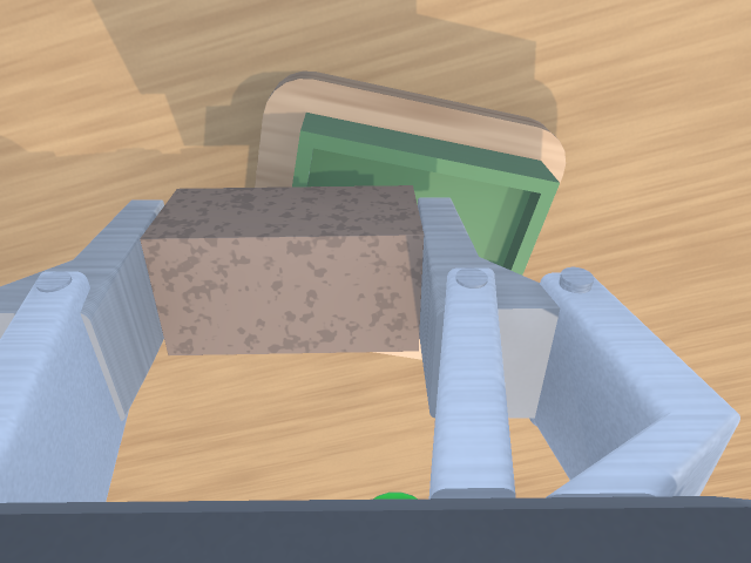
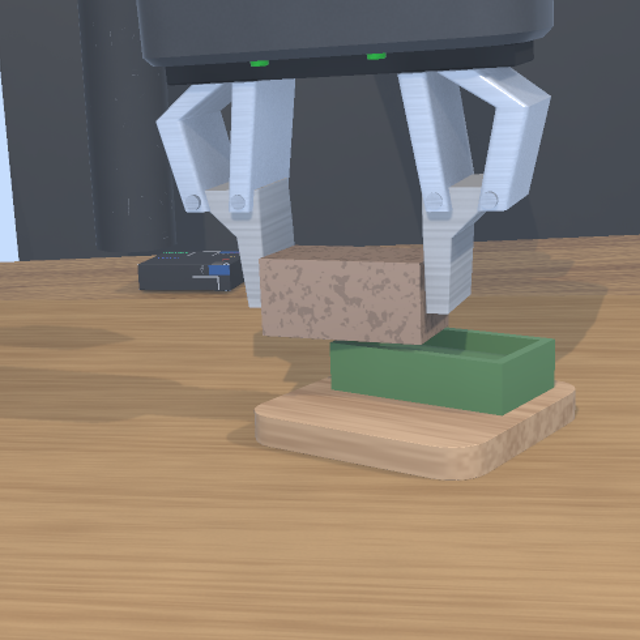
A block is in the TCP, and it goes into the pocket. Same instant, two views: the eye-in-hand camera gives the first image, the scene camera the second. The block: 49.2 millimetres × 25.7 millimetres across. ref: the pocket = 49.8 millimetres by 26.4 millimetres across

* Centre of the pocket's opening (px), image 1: [414, 226]
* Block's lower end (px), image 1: [299, 241]
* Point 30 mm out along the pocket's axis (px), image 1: [429, 301]
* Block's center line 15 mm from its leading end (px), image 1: [292, 276]
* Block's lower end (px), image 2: [355, 330]
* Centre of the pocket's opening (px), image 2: [440, 340]
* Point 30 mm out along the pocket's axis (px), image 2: [439, 237]
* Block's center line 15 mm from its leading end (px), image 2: [354, 280]
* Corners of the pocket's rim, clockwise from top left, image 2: [344, 341], [392, 323], [540, 340], [497, 360]
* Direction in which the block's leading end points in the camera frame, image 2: [0.04, 0.97, 0.23]
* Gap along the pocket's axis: 2.1 mm
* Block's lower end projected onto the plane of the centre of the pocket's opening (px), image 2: [356, 337]
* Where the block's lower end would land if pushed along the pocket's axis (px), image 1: [300, 237]
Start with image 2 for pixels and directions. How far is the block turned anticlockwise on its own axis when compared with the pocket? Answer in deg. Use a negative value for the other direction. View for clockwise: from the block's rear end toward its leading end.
12
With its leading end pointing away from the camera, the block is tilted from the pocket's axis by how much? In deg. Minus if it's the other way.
0
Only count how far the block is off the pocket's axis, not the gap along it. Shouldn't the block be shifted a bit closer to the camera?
Yes
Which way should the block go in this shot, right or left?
It should go right.
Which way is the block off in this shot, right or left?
It's off to the left.
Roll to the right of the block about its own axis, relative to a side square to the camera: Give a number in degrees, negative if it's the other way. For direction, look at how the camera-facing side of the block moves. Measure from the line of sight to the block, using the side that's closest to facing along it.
-22
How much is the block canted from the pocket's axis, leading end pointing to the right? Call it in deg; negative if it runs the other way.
0
